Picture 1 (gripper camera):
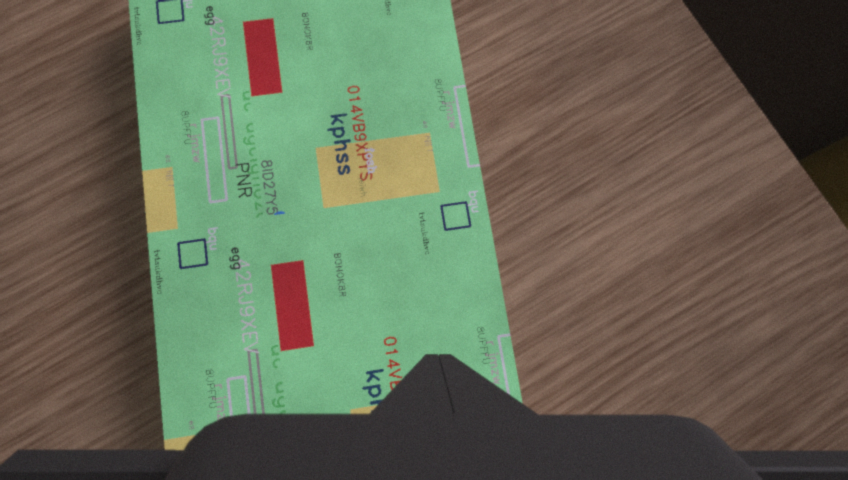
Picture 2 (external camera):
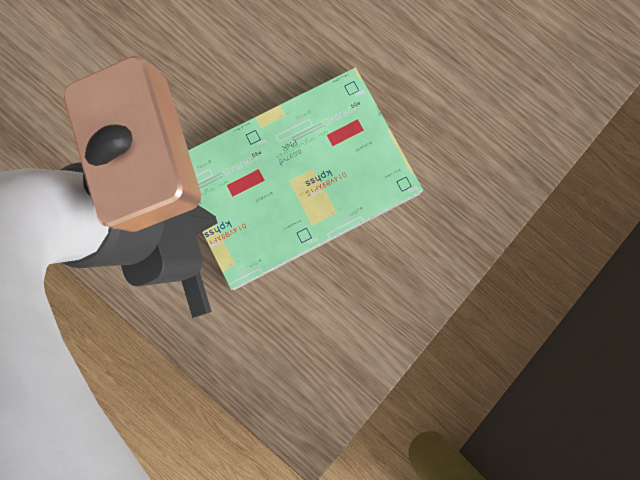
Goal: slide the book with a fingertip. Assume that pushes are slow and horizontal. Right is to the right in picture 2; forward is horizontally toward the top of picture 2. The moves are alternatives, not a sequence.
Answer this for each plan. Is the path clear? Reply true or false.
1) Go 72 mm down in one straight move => true
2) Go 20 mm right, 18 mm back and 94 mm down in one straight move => true
